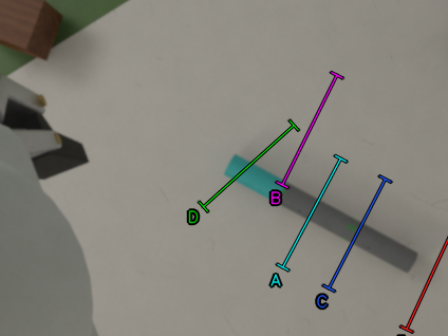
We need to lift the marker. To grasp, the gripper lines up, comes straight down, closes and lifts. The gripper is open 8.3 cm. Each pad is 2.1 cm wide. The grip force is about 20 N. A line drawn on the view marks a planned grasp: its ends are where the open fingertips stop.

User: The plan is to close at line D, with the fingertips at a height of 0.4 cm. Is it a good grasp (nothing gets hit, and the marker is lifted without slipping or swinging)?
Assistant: Yes
